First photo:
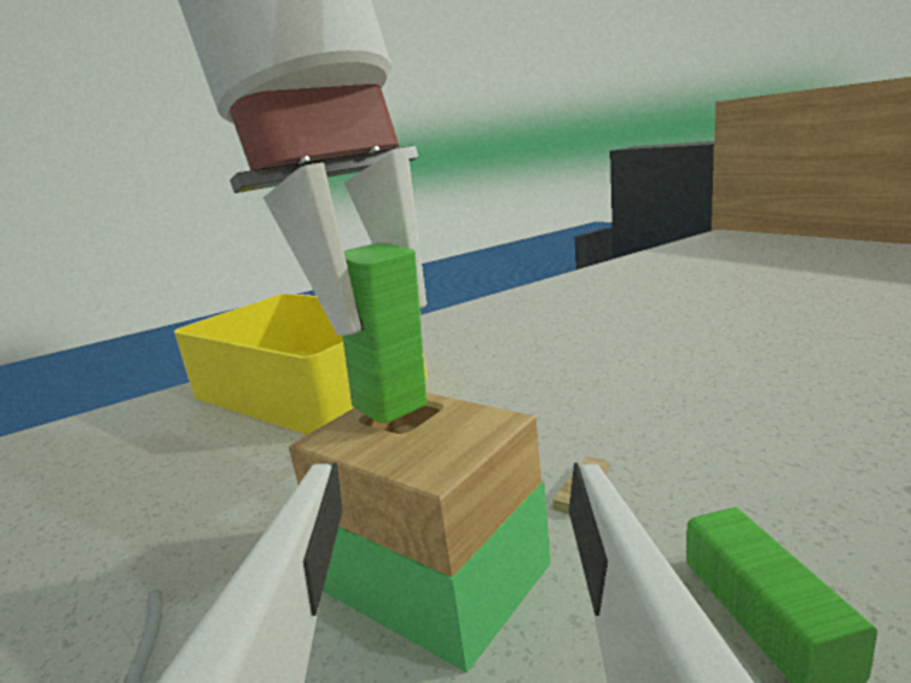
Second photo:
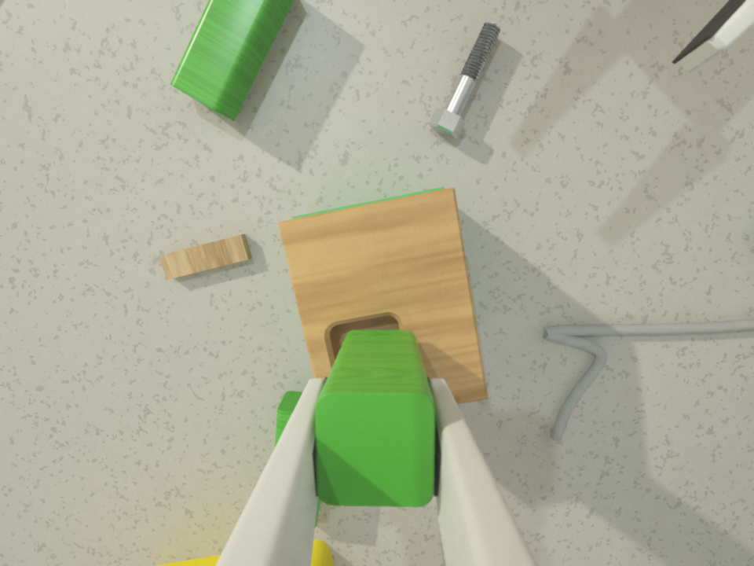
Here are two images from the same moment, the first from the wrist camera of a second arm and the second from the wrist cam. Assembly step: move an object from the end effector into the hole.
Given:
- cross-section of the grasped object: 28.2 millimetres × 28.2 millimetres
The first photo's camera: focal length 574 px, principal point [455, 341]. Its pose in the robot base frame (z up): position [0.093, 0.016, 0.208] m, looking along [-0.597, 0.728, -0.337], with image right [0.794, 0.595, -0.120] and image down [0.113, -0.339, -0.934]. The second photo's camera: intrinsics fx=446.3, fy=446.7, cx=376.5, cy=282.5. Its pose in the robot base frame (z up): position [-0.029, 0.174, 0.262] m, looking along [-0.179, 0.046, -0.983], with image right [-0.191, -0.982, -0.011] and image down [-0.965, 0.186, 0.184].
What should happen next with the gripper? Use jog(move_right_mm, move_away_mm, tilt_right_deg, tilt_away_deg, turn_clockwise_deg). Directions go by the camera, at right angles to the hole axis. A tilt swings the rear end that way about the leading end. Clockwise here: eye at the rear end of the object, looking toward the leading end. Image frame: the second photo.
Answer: jog(-5.1, -1.2, 1, 5, -11)
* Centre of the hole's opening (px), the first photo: [401, 413]
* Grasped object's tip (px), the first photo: [389, 403]
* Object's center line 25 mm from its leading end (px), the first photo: [384, 356]
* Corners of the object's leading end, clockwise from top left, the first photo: [349, 404], [395, 385], [429, 403], [382, 425]
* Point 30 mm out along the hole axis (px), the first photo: [391, 356]
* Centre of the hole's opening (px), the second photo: [368, 354]
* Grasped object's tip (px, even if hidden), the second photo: [380, 364]
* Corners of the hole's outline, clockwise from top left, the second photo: [326, 328], [396, 315], [409, 381], [341, 393]
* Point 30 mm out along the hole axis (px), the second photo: [366, 384]
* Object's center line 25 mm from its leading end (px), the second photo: [379, 384]
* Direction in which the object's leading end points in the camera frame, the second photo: [0.03, -0.10, 0.99]
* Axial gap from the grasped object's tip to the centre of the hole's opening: 7 mm
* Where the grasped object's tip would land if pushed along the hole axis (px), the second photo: [380, 358]
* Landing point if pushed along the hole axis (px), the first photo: [391, 416]

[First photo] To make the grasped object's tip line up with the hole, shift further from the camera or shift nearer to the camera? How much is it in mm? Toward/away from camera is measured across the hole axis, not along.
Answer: 1 mm further

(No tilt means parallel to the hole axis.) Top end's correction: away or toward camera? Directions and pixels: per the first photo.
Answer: away

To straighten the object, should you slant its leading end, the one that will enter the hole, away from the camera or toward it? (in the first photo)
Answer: toward
